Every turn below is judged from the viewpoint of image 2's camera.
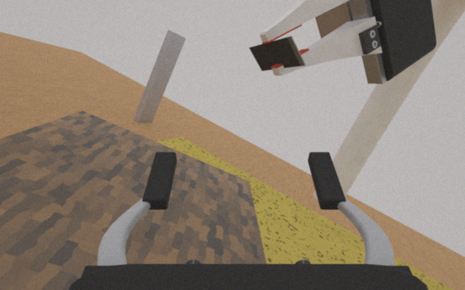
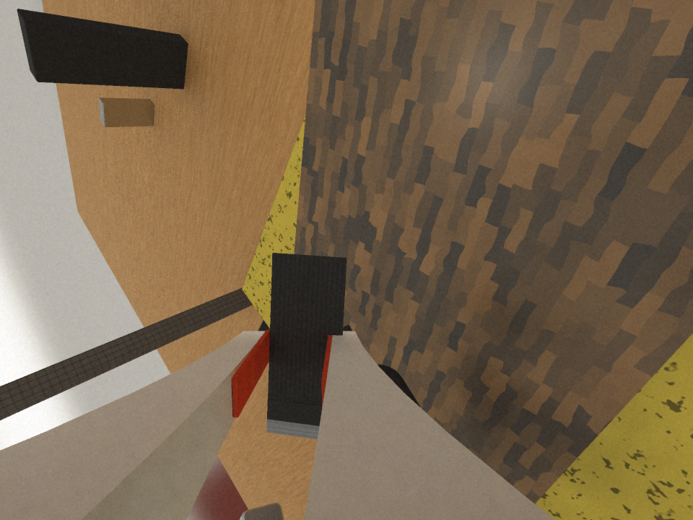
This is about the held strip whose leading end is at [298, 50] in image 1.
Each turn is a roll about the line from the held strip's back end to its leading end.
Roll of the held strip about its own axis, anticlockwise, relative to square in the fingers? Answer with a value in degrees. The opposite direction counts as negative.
-8

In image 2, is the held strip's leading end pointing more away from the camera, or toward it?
Away
